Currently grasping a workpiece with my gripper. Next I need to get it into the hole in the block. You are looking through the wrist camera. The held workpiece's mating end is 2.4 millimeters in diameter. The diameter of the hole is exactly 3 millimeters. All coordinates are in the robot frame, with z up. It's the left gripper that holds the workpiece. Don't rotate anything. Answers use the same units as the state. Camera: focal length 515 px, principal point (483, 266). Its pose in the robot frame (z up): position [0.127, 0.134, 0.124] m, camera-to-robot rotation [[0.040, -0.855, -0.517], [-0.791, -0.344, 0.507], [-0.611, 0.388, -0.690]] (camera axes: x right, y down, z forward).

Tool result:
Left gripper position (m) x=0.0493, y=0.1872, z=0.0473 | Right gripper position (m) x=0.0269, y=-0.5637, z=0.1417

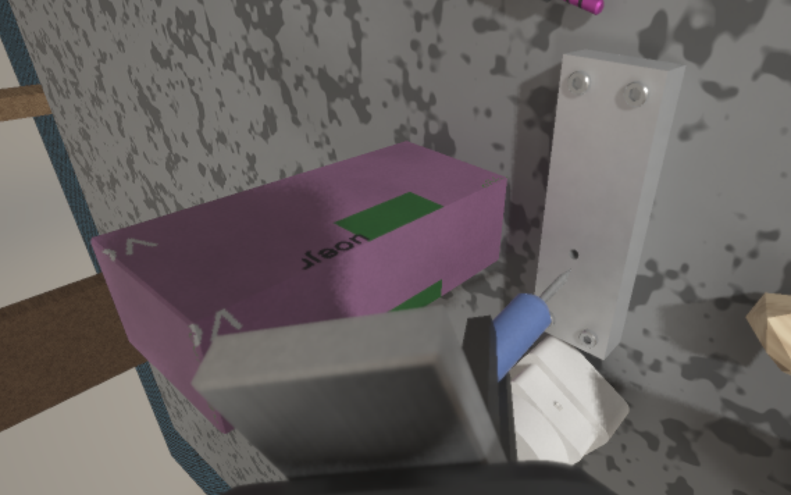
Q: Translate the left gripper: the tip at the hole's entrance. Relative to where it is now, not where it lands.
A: x=0.0000, y=0.0034, z=-0.0077
